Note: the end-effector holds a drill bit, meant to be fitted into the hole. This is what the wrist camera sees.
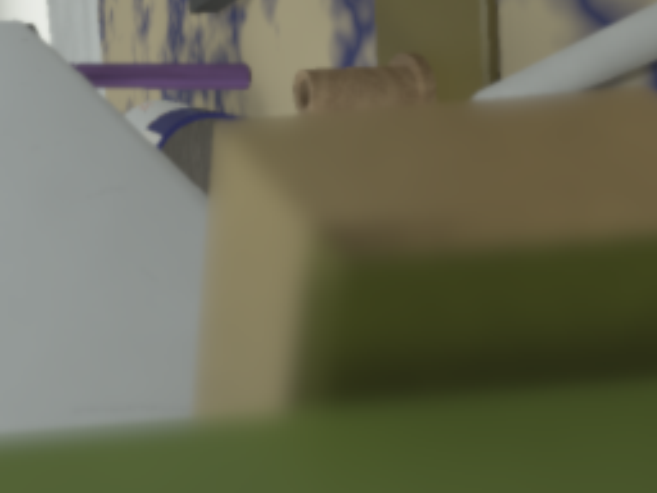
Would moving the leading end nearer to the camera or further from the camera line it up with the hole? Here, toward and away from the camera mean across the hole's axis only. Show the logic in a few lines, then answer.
Leading end at (248, 76), hole at (302, 93)
Gap along the axis ≈ 10.9 mm
Pushed straight in, it lands at (317, 73)
Its miss has a component of 16.1 px nearer to the camera
Scale that way ≈ 2.53 px/mm
Offset = 16.1 / 2.53 = 6.4 mm
Final answer: further
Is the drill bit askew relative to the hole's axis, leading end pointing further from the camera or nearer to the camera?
nearer
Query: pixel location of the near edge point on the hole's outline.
(308, 93)
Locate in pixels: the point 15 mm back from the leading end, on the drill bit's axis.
(153, 76)
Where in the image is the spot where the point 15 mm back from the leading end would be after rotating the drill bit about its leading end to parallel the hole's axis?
(155, 80)
